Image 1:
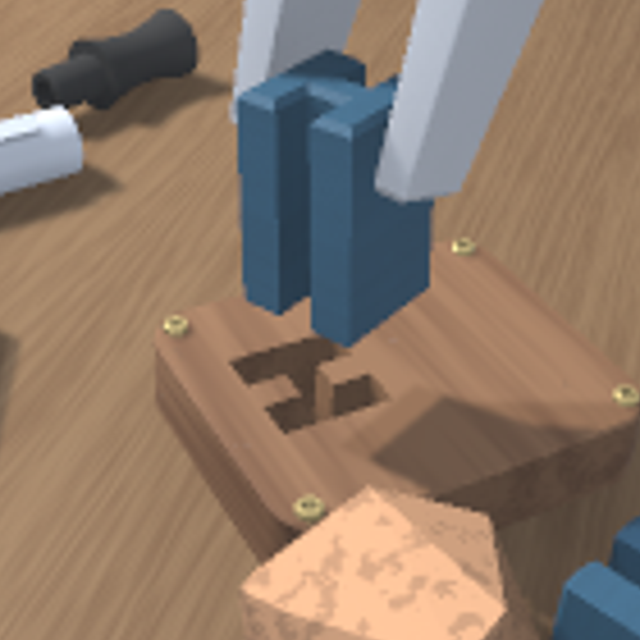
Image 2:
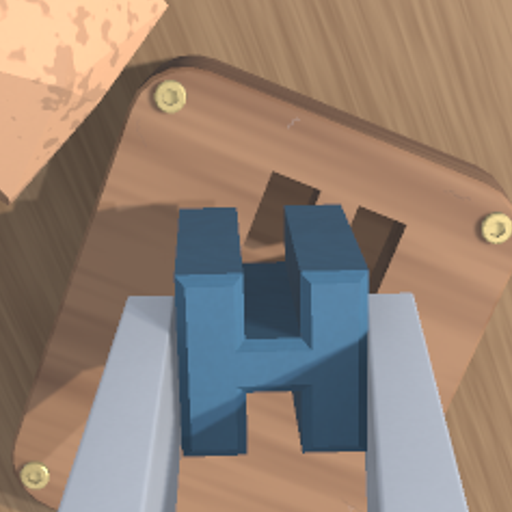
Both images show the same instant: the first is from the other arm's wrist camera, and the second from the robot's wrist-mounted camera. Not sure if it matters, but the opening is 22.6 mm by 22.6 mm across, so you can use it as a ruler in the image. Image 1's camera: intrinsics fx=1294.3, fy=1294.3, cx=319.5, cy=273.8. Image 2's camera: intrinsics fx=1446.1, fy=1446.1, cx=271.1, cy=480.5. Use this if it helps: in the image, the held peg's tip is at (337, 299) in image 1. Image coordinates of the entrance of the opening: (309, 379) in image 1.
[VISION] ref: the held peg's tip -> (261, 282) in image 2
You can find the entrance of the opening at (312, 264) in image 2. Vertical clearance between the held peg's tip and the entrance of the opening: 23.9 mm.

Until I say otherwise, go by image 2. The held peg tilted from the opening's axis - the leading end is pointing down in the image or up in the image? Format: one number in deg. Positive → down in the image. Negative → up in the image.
1
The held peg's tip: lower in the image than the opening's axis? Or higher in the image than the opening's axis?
Higher
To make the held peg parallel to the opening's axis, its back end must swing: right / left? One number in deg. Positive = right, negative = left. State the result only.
-4
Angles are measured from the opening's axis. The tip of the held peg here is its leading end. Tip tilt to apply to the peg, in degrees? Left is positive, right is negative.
-4°
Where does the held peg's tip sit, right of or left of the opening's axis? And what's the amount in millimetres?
Left, 7.3 mm
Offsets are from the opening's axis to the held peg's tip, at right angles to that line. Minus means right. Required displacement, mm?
-7.3 mm
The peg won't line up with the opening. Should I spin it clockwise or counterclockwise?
Spin it 23° clockwise.
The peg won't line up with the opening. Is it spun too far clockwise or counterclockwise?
It's spun 23° too far counterclockwise.
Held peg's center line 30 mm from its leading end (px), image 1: (338, 141)
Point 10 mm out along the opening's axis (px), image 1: (312, 337)
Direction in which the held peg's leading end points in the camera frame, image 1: [0.00, 0.84, 0.55]
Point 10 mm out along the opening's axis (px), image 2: (312, 280)
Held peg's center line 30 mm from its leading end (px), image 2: (270, 344)
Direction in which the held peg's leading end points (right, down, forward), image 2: [-0.04, -0.38, 0.92]
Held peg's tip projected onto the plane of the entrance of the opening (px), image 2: (266, 242)
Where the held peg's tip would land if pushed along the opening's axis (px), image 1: (328, 406)
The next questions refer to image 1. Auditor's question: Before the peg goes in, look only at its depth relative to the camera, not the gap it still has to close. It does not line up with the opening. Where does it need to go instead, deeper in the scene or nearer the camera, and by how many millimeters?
Deeper in the scene, 7.1 mm
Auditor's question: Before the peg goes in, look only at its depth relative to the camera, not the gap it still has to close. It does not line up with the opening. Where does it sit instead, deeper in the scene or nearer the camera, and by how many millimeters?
Nearer the camera, 7.1 mm
